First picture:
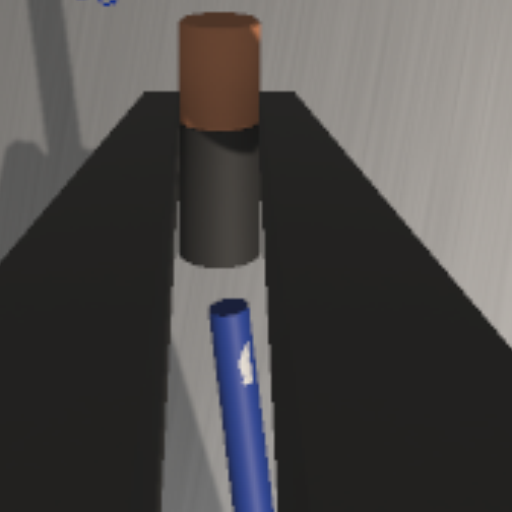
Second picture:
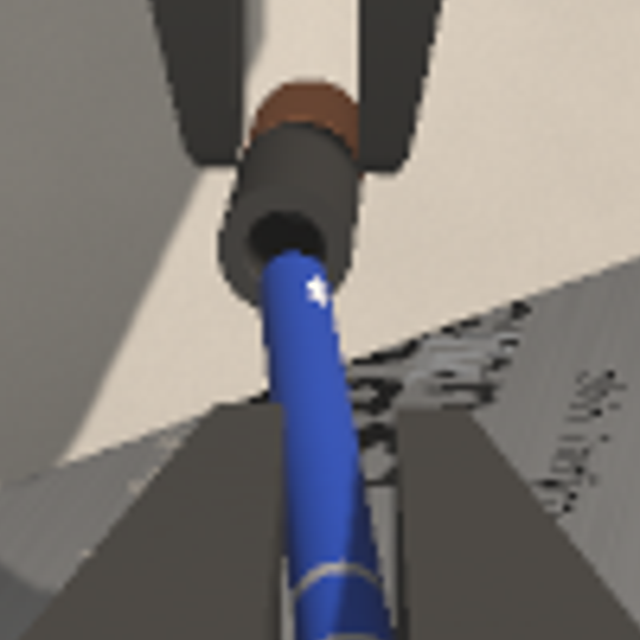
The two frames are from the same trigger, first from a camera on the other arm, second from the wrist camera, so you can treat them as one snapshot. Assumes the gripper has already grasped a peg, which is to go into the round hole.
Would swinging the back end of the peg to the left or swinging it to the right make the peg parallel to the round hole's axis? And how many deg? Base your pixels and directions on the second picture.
7° left
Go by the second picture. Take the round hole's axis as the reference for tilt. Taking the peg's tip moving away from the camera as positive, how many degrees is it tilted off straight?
2°
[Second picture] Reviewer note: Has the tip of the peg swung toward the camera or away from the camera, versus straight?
The tip has swung 2° away from the camera.
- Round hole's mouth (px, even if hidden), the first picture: [219, 251]
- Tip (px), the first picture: [228, 307]
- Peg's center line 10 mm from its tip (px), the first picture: [240, 402]
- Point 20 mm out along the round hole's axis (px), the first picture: [219, 444]
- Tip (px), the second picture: [292, 287]
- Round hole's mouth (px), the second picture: [284, 250]
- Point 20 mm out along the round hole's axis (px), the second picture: [257, 376]
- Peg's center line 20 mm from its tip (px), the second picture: [312, 420]
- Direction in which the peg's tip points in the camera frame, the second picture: [-0.07, -0.16, 0.98]
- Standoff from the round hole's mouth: 5.8 mm
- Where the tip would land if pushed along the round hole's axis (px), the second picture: [299, 253]
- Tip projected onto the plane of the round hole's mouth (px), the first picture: [228, 251]
